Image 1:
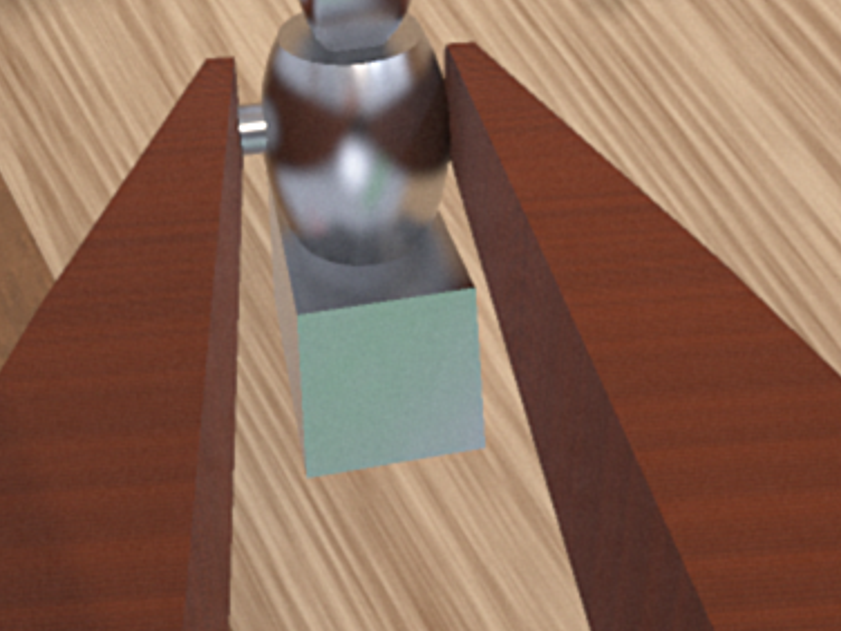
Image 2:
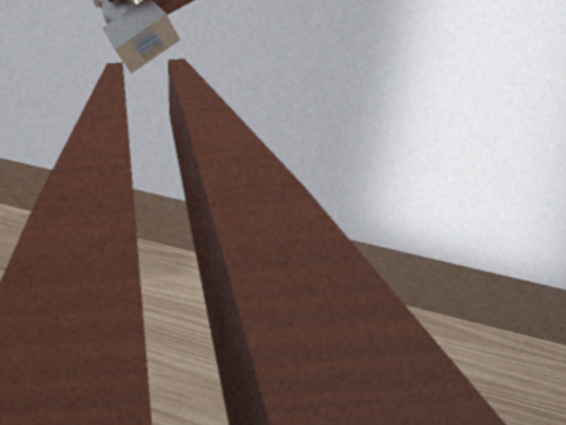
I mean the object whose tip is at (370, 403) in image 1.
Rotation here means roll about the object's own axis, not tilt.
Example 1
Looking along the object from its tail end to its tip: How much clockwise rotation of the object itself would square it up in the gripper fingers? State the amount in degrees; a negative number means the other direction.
6
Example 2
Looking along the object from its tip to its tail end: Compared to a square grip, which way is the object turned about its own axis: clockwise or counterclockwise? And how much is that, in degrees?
6° clockwise
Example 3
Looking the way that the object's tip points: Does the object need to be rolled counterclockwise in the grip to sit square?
no
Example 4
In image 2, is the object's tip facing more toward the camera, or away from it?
toward
